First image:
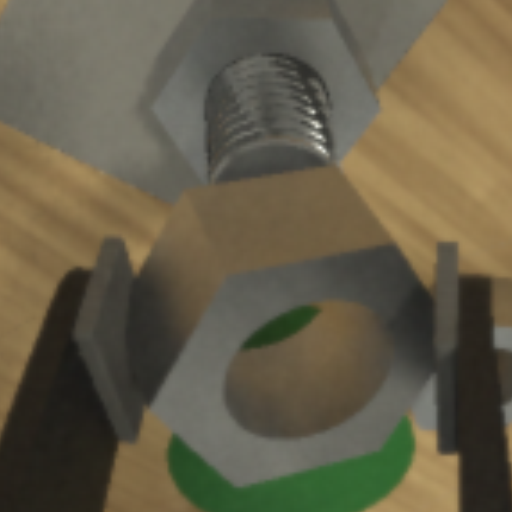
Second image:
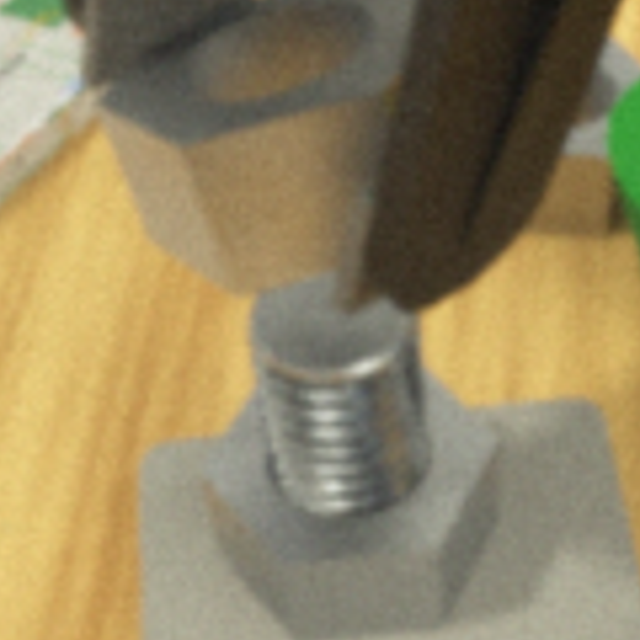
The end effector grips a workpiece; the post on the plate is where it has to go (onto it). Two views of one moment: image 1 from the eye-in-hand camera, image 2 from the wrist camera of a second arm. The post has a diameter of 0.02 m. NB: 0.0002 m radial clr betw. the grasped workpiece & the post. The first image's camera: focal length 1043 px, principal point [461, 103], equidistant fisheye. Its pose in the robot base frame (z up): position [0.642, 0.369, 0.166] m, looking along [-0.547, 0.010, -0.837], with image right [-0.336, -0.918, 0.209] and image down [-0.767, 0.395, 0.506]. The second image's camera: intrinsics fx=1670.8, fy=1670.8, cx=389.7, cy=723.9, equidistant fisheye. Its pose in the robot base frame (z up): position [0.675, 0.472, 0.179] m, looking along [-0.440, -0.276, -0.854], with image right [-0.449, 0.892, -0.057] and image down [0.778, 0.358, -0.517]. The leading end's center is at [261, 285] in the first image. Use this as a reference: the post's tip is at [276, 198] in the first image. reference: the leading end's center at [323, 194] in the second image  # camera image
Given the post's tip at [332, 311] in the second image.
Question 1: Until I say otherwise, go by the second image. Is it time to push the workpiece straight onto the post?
No. Tilt the workpiece's back end 10° to the right and 12° toward the viewer, pivoting on its leading end. Move the workpiece 3 mm away from the viewer. Then push it straight on.
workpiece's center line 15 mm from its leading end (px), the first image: [304, 362]
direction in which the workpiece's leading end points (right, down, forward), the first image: [-0.46, -0.45, 0.77]
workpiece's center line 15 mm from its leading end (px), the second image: [281, 66]
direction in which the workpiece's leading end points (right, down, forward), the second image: [0.25, 0.65, 0.72]
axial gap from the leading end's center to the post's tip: 20 mm
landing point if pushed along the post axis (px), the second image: [339, 332]
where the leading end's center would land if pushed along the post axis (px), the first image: [253, 191]
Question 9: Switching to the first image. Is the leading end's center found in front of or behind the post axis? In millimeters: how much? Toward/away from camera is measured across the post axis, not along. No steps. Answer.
in front, 2 mm
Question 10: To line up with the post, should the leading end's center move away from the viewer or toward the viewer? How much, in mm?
away, 2 mm
